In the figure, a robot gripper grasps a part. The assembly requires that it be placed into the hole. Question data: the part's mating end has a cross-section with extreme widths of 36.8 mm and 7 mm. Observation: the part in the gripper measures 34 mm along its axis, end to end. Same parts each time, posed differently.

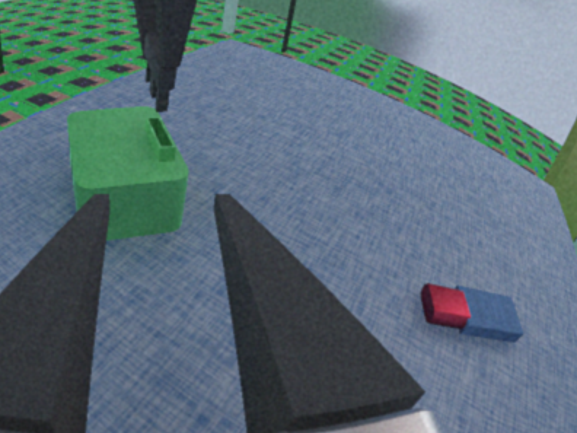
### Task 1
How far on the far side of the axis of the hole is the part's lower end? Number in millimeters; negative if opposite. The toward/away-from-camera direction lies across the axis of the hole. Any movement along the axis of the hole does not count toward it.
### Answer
+4
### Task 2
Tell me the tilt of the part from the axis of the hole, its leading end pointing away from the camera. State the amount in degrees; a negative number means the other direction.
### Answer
+14.3
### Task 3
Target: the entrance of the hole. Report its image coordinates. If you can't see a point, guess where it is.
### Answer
x=159, y=131

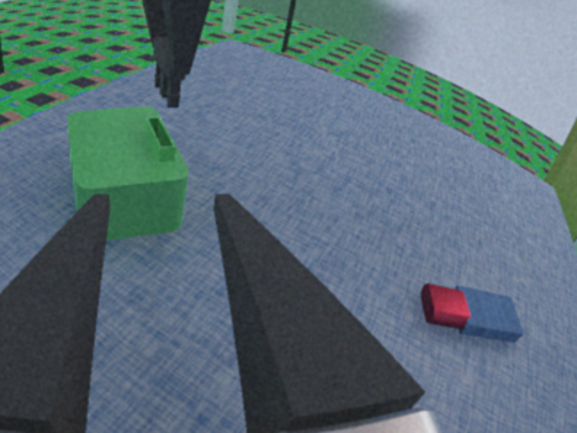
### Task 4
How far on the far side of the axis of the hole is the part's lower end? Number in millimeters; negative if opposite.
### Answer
+6
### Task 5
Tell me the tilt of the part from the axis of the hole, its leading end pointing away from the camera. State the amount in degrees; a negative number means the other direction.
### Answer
0.0
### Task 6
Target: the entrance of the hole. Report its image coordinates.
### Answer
x=159, y=131

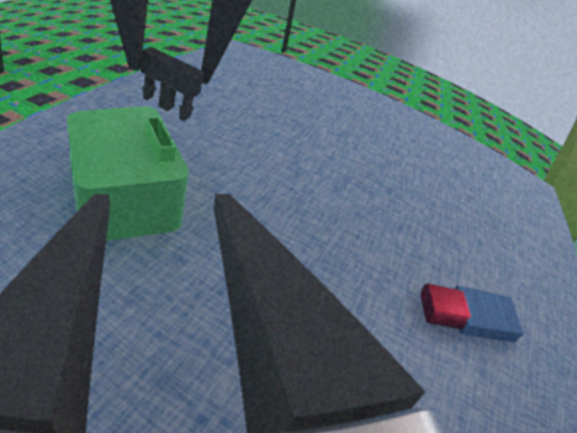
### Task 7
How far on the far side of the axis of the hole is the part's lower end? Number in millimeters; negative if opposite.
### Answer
-2
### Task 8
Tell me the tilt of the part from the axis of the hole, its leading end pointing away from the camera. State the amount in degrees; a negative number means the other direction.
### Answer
+9.7
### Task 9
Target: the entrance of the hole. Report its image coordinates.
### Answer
x=159, y=131

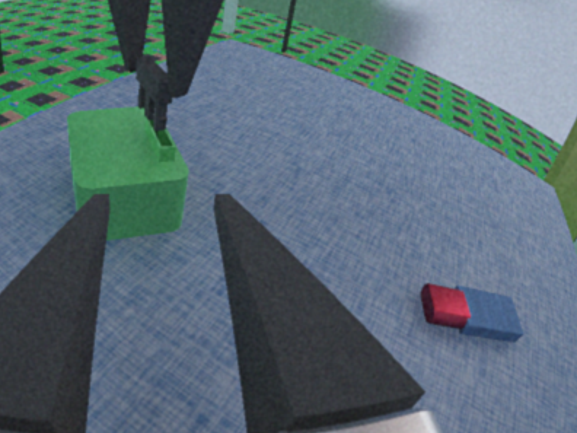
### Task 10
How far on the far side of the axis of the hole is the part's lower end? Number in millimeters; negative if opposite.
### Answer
-2
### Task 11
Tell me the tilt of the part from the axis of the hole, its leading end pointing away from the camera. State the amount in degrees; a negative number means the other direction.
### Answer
+0.9
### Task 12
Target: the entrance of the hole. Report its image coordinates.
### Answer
x=159, y=131

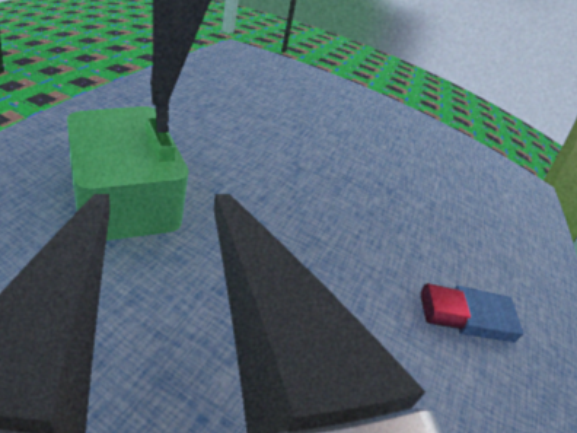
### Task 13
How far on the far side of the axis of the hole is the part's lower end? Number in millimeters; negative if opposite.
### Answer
-5
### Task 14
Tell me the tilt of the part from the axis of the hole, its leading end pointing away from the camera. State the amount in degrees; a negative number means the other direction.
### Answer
-1.4
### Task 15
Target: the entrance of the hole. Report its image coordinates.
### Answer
x=159, y=131

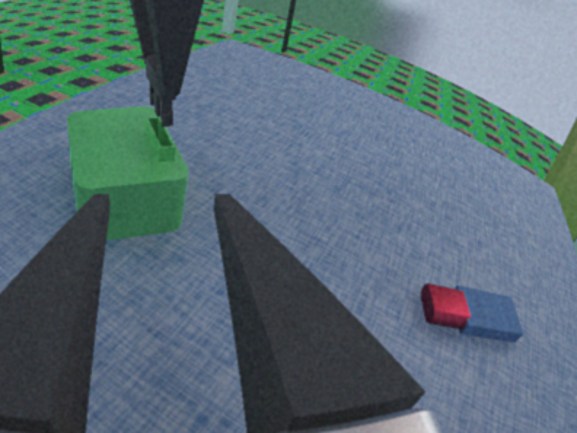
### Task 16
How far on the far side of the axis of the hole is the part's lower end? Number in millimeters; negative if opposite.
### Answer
+3
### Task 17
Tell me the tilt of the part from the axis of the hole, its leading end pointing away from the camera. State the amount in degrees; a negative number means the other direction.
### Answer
+1.6
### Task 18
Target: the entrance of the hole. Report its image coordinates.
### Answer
x=159, y=131

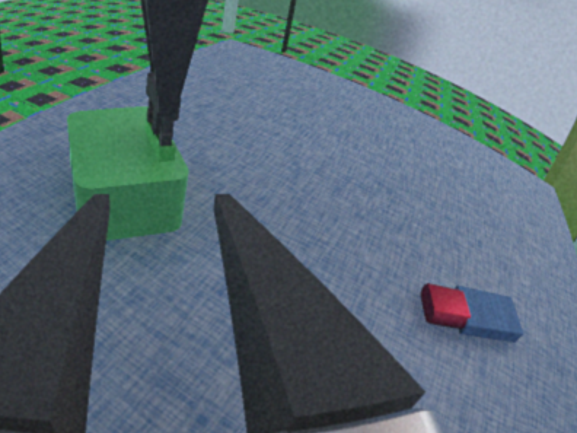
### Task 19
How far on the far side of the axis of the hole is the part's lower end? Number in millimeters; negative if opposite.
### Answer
-2
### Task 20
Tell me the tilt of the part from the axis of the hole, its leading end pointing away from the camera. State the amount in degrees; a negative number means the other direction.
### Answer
+0.5
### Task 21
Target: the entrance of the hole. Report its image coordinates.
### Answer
x=159, y=131

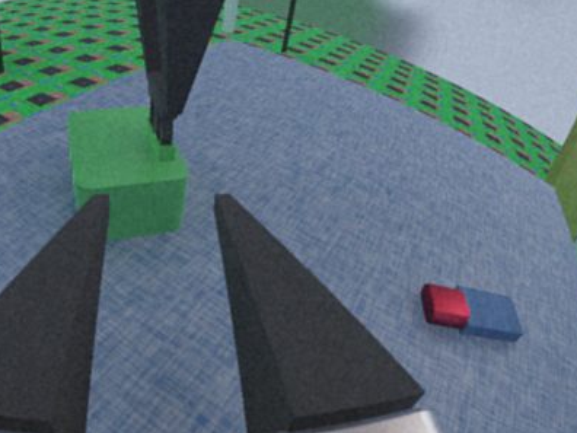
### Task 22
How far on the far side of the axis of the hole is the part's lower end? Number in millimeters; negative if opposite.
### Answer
0
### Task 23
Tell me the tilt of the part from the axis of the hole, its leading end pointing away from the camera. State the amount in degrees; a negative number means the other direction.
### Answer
0.0
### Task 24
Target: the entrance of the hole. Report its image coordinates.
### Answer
x=159, y=131
